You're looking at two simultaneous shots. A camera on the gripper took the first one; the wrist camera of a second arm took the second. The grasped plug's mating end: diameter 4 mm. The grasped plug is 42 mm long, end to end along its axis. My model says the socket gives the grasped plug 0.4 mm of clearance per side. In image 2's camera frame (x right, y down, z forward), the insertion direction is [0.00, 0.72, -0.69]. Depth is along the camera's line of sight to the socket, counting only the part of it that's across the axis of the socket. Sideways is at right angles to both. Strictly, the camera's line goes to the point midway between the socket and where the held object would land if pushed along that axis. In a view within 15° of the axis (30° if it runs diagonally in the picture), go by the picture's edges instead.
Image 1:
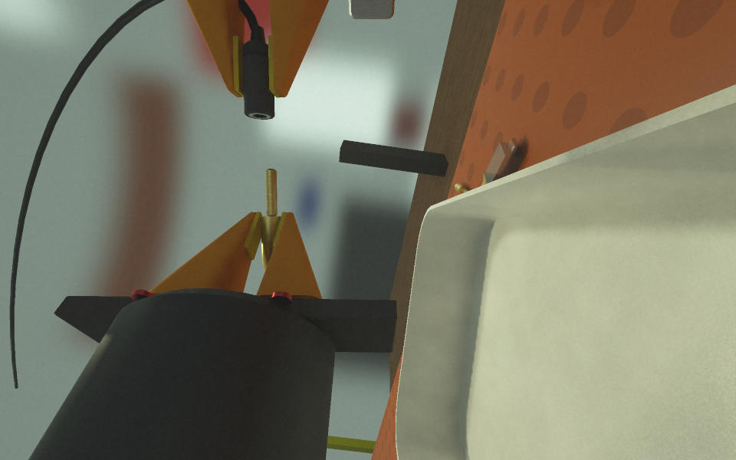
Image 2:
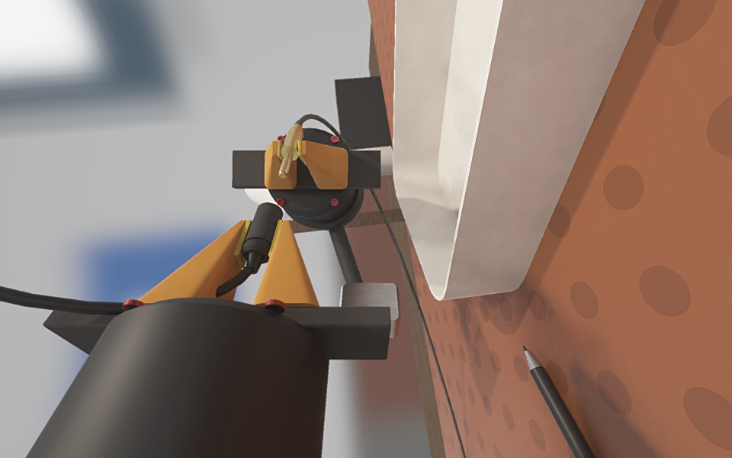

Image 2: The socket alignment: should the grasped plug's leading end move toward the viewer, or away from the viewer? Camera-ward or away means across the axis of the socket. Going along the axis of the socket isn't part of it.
Away
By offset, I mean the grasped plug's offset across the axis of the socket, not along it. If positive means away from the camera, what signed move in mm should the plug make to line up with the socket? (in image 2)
+4.8 mm
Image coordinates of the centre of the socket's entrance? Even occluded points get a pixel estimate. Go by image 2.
[270, 211]
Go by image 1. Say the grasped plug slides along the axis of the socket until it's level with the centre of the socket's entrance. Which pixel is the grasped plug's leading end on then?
[270, 119]
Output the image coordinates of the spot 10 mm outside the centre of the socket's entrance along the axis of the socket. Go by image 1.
[260, 144]
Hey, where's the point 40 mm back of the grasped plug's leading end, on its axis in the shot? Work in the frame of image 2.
[296, 130]
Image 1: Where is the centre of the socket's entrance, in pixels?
[259, 116]
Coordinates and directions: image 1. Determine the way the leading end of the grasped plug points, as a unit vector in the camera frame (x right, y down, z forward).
[0.01, -1.00, -0.09]
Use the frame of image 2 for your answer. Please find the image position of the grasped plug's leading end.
[282, 175]
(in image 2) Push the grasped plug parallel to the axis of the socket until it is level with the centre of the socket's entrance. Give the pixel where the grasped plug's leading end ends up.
[274, 203]
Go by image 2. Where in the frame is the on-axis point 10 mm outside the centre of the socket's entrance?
[275, 195]
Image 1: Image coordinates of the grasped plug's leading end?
[271, 169]
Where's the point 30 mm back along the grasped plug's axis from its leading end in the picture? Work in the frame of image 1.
[272, 247]
